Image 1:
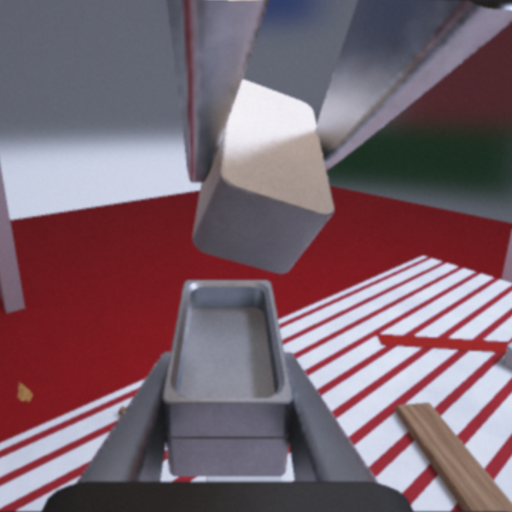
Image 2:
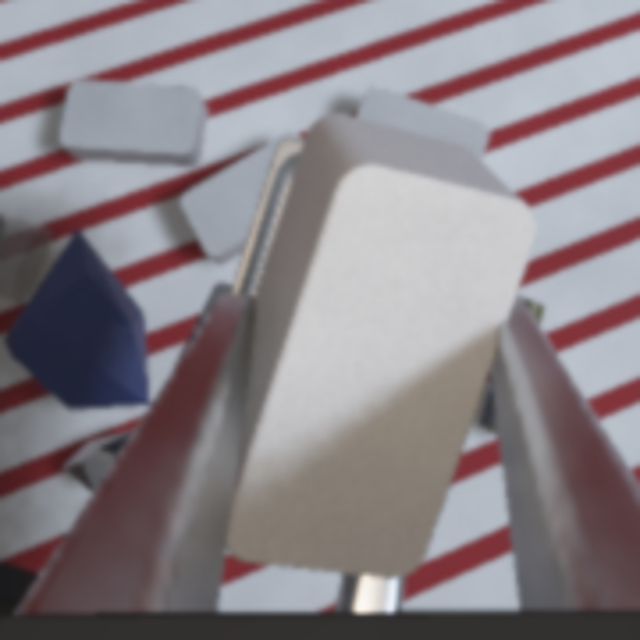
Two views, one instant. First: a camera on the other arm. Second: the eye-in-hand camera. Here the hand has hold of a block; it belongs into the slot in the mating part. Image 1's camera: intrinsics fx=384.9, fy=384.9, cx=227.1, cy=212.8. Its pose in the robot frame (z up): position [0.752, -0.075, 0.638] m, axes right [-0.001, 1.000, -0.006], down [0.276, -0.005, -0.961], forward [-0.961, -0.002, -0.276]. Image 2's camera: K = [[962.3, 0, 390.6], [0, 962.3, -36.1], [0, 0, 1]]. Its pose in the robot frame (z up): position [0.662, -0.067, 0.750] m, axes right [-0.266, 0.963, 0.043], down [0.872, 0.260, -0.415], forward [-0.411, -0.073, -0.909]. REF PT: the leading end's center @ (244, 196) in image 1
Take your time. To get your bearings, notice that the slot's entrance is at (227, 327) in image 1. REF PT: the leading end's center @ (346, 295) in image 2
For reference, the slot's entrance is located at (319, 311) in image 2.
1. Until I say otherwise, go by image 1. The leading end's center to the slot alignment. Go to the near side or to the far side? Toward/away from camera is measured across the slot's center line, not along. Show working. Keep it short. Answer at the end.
Leading end at (244, 196), slot at (227, 327)
Gap along the axis ≈ 41.0 mm
Pushed straight in, it lands at (242, 318)
Its miss has a component of 9.4 px to the far side
Scale that way ≈ 2.07 px/mm
Offset = 9.4 / 2.07 = 4.5 mm
Final answer: near side
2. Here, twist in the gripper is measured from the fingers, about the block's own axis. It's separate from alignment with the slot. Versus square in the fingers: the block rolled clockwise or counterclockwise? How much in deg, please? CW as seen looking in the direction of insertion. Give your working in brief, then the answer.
Across its leading end, its midline runs from (201, 182) to (285, 209)
Square in the fingers, that would run from (201, 193) to (283, 199)
So it's rolled about 18° clockwise
Final answer: clockwise, 18°
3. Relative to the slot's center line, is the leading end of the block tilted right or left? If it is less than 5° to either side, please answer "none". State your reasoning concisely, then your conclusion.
Leading end at (244, 196)
20 mm back along its center line: (274, 138)
If it were straight, that would be at (245, 122)
The difference has a component of 27.9 px right
At about 4.03 px/mm, that's 27.9 / 4.03 = 6.9 mm
Its back end leans asin(6.9 / 20) = 20° that way, so its leading end points left
Final answer: left
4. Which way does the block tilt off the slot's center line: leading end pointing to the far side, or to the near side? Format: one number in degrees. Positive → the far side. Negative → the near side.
22
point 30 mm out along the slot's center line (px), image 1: (227, 239)
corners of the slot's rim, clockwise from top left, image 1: (191, 283), (263, 283), (281, 393), (173, 393)
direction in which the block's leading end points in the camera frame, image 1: [-0.34, 0.67, 0.66]
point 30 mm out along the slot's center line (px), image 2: (309, 316)
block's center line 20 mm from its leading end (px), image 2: (382, 376)
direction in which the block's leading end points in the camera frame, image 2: [-0.25, -0.14, 0.96]
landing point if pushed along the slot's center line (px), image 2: (352, 293)
